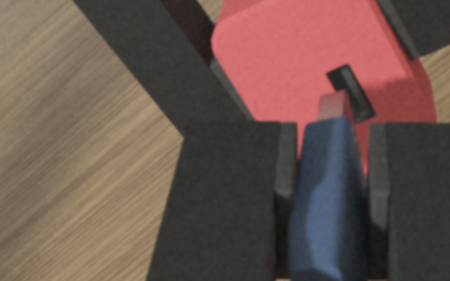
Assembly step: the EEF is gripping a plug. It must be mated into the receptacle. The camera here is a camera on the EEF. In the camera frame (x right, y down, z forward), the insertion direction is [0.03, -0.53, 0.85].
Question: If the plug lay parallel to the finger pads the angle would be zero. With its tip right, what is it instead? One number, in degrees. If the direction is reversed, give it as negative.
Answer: 2.5
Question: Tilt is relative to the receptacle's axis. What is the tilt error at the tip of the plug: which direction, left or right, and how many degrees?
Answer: Right, 1.8°
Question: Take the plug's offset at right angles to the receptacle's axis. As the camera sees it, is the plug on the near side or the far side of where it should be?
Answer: the near side
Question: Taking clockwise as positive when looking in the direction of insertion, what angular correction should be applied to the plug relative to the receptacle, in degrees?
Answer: -13.2°
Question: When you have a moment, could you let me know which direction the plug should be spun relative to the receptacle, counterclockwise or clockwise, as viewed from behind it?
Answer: Counterclockwise
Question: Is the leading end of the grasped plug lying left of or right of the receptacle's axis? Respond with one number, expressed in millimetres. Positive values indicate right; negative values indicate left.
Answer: -2
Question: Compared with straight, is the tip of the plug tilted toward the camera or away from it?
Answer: The tip is tilted 1.9° away from the camera.
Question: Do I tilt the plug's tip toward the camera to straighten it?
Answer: Yes.
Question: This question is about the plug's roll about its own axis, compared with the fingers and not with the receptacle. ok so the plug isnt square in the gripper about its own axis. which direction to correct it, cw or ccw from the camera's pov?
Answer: cw
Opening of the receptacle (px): (351, 94)
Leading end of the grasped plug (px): (341, 123)
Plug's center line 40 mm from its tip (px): (327, 278)
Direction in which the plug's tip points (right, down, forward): [0.07, -0.50, 0.87]
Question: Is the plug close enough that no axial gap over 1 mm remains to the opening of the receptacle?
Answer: No
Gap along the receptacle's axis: 17 mm
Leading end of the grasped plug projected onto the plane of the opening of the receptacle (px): (342, 75)
